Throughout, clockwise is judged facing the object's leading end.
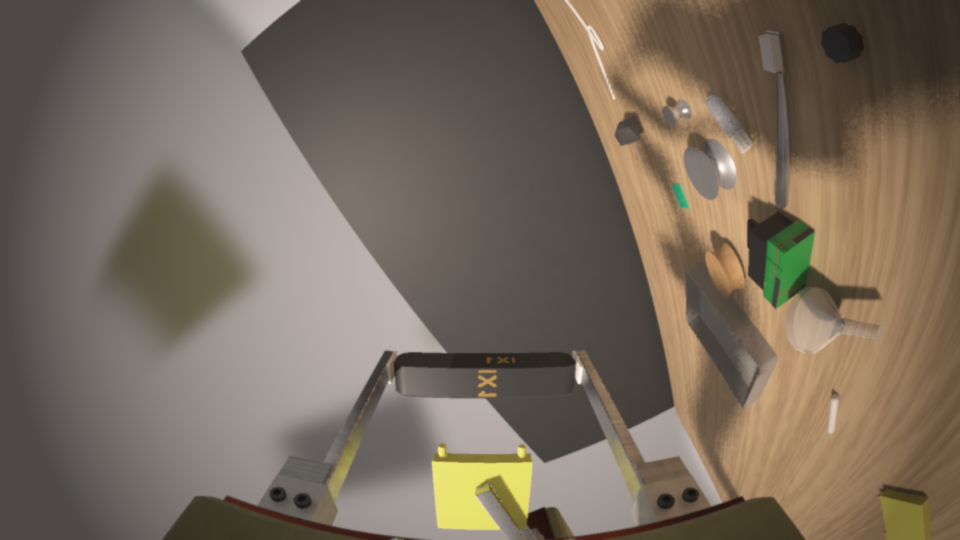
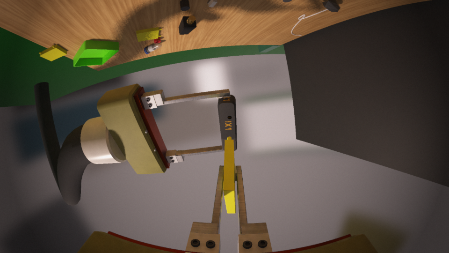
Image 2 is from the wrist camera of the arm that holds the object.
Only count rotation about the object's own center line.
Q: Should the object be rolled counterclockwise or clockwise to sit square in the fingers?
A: counterclockwise
